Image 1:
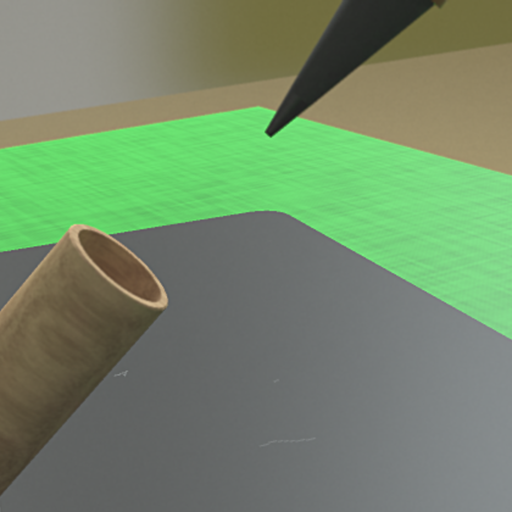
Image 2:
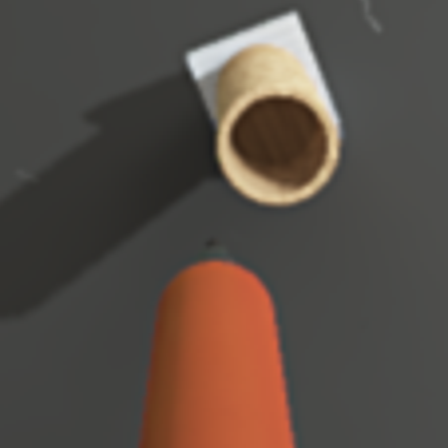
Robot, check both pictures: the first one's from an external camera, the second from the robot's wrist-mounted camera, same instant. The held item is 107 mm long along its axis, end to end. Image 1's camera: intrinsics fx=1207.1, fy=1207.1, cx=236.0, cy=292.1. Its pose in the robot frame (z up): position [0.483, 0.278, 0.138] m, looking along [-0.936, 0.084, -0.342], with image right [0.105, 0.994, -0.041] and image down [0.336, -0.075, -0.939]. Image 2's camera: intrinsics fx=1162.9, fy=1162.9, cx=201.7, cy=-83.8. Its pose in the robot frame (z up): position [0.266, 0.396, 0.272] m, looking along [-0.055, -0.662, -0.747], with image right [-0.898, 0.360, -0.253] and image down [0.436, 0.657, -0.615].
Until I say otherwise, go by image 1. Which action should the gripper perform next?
Move the held item 4.8 mm left and 14.5 mm away from the camera. Then push it straight in.
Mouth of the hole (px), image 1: [120, 265]
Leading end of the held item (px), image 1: [267, 134]
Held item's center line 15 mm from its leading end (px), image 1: [324, 68]
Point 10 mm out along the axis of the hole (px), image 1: [152, 227]
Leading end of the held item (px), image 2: [214, 243]
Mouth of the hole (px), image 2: [278, 144]
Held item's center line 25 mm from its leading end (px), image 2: [214, 295]
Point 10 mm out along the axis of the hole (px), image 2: [281, 156]
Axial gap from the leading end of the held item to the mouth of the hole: 40.4 mm
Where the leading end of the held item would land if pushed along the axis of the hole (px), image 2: [213, 183]
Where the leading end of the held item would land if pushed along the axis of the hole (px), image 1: [124, 300]
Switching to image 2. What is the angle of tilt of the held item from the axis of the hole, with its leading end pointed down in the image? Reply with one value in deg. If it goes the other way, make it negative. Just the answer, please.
0
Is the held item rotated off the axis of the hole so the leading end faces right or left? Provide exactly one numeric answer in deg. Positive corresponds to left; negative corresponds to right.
0
